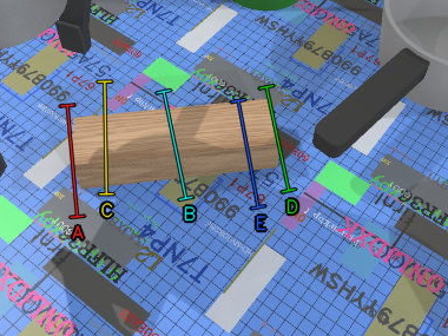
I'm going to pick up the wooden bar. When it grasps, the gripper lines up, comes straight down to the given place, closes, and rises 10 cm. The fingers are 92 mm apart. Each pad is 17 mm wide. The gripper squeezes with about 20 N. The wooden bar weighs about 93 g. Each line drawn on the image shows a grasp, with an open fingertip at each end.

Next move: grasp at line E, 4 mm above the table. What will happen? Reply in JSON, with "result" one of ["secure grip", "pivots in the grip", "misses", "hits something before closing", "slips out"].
{"result": "secure grip"}
